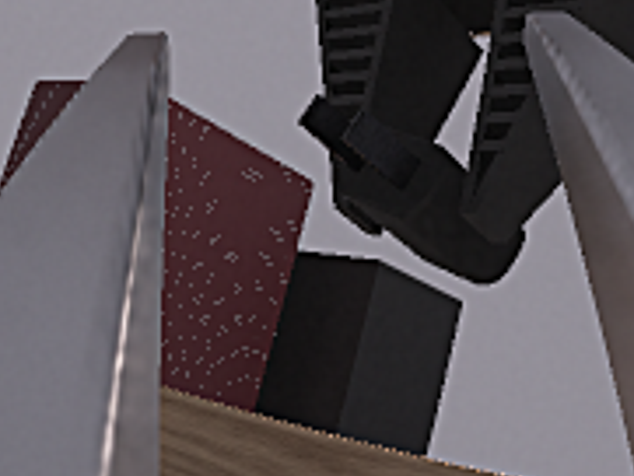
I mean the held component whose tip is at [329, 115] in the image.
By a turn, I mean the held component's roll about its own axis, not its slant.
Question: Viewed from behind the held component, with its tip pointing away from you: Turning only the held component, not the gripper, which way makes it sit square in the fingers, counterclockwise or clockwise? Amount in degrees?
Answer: clockwise, 16.2°
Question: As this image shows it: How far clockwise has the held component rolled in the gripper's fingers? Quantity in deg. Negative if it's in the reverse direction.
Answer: +16.2
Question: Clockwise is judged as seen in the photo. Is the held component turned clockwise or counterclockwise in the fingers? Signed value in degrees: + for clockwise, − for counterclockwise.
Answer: +16.2
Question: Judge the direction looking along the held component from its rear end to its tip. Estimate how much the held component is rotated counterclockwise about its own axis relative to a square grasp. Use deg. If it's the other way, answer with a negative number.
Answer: +16.2
